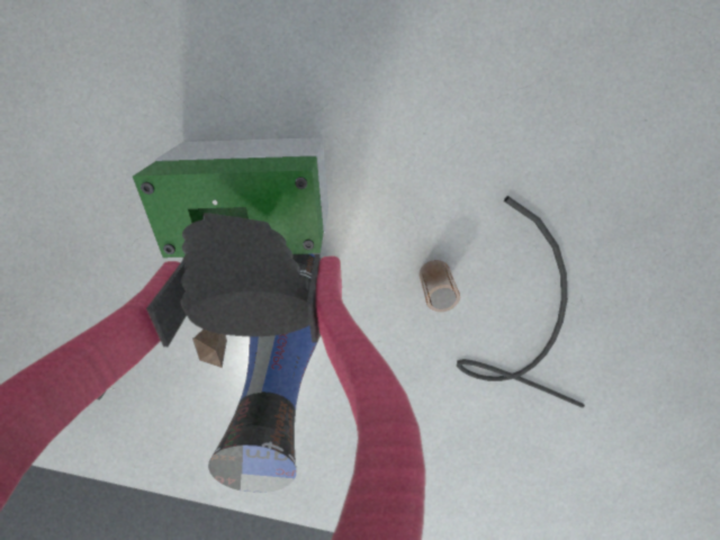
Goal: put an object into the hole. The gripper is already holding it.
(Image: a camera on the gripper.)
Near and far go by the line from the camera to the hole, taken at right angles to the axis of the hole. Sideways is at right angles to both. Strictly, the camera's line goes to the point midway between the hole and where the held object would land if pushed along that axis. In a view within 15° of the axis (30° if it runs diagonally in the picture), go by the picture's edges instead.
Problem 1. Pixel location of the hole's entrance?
(220, 220)
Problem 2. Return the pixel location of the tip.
(234, 228)
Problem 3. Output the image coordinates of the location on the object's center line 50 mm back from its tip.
(250, 286)
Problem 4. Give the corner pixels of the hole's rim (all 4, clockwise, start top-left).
(187, 208), (246, 206), (251, 231), (194, 233)
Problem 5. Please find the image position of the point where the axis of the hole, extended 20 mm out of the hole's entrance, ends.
(205, 240)
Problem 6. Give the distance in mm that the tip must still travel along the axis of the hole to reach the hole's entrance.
11.4 mm
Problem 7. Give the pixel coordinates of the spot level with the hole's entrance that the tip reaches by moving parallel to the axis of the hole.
(241, 218)
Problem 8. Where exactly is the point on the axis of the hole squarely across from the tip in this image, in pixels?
(212, 231)
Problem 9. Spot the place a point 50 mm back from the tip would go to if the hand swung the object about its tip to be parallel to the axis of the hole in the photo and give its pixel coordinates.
(194, 295)
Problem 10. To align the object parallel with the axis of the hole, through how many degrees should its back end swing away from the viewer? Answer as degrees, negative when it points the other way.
15
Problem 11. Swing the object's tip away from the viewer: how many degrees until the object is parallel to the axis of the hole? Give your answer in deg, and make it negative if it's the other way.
-15
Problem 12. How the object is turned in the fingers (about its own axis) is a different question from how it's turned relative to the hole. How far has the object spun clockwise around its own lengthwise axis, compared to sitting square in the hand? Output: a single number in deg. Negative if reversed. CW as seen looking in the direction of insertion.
20
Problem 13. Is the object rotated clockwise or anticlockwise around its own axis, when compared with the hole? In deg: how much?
clockwise, 20 degrees
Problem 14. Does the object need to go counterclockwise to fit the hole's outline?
Yes
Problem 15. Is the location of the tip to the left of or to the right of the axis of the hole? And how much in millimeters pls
right, 7.4 mm
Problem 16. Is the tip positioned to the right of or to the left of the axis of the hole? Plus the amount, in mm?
right, 7.4 mm
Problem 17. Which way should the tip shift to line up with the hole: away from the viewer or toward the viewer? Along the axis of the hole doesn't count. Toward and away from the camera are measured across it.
away
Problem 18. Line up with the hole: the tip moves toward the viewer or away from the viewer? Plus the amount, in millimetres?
away, 7.3 mm
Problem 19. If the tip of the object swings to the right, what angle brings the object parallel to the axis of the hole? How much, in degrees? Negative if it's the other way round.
16
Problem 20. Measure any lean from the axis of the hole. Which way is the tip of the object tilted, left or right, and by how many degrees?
Left, 16 degrees
